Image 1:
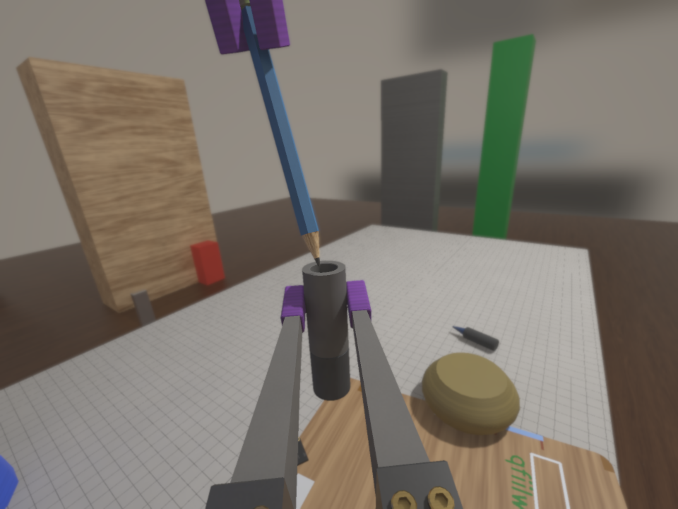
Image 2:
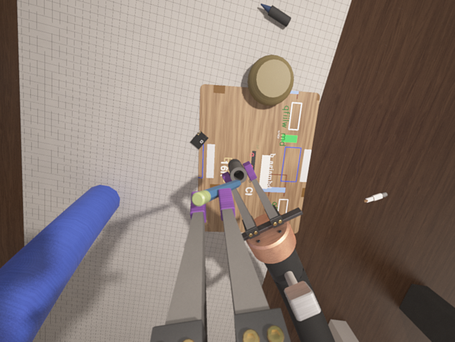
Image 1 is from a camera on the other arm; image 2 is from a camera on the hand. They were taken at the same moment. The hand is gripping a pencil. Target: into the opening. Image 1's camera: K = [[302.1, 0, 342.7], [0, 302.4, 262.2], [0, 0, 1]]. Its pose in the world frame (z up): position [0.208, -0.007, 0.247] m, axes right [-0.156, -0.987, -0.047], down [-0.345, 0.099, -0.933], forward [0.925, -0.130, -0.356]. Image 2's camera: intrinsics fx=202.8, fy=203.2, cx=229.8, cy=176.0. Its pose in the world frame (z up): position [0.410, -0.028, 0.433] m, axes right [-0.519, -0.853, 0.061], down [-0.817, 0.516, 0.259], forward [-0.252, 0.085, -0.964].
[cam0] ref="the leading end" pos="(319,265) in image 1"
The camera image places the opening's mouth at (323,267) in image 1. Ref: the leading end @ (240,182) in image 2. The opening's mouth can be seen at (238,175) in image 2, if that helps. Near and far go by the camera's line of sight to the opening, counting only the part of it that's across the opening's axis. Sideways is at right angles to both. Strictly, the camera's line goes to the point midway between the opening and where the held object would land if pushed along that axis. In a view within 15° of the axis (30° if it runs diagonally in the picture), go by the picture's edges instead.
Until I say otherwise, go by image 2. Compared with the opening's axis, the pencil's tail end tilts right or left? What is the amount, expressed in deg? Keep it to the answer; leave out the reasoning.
Left, 13 degrees

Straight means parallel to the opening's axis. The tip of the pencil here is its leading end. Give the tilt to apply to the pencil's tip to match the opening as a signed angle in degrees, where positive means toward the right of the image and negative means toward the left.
-13°

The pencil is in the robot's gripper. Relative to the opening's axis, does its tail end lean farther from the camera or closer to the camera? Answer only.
Closer

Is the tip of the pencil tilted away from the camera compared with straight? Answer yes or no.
yes

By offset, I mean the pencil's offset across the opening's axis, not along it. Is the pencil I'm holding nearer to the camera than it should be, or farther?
It's farther than it should be.
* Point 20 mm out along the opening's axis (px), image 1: (321,226)
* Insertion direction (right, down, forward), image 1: [0.04, 0.94, 0.33]
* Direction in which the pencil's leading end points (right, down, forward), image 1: [0.26, 0.96, 0.05]
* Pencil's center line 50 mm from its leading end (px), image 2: (229,186)
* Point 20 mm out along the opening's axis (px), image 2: (240,179)
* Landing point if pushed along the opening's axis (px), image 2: (240,181)
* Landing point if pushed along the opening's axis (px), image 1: (319,273)

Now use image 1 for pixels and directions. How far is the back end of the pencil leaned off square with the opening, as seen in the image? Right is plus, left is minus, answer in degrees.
-11°

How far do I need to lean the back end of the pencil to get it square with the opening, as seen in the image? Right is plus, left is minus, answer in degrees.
11°
